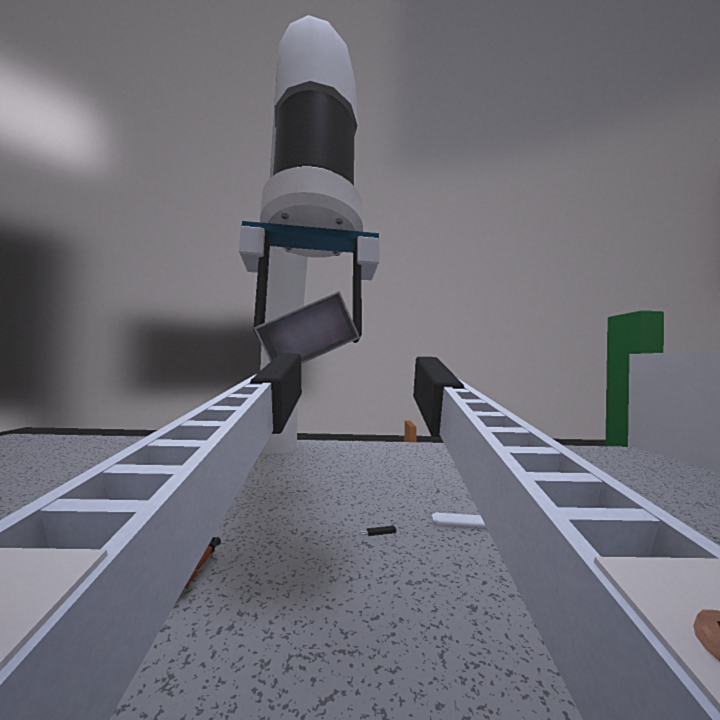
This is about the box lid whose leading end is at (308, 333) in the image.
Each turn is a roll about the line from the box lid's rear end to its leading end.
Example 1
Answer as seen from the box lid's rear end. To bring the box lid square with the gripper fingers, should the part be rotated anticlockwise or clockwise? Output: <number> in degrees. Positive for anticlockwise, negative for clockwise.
26
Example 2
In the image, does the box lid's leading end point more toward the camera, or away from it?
toward
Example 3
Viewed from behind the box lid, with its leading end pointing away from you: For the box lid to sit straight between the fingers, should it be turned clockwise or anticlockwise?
anticlockwise
